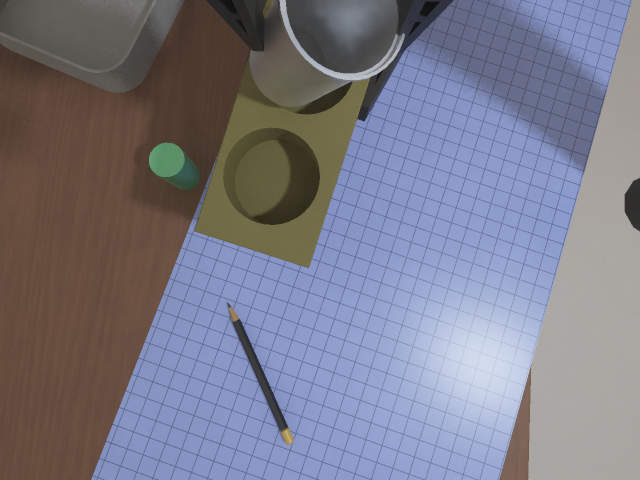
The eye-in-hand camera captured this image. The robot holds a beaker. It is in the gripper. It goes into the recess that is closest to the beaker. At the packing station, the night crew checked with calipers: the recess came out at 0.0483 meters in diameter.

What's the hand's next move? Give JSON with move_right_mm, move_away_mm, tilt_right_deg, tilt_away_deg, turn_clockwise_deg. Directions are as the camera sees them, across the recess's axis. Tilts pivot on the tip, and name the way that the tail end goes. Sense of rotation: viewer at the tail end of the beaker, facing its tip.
{"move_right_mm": 8.2, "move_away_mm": 3.3, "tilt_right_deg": -20, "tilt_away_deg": 9, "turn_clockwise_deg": 0}
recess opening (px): (306, 65)
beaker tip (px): (289, 65)
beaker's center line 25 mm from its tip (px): (306, 48)
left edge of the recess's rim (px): (258, 73)
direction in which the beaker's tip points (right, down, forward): [-0.35, -0.12, 0.93]
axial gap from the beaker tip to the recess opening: 10.9 mm
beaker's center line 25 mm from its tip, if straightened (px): (284, 40)
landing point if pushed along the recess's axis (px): (291, 74)
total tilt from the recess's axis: 22 degrees
